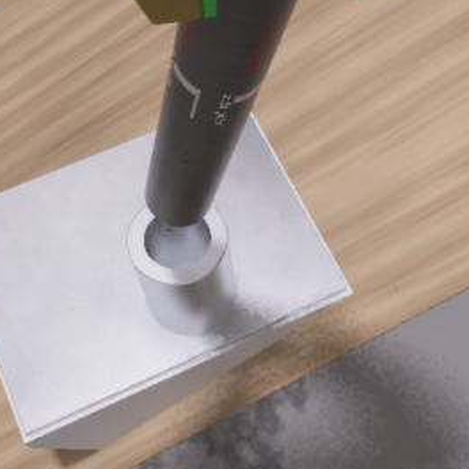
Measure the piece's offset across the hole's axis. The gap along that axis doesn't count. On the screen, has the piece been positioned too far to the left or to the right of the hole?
It has been positioned too far to the left.
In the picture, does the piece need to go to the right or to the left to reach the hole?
It needs to go to the right.
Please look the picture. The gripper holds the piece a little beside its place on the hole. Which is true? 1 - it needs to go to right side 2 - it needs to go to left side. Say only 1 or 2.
1
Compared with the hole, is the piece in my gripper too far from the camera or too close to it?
It's too close to the camera.
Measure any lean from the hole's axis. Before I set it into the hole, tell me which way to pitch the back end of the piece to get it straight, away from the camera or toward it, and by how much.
Away from the camera by 11°
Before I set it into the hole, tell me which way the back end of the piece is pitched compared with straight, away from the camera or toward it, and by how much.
Toward the camera by 11°
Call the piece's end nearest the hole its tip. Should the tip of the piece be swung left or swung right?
It should be swung right.
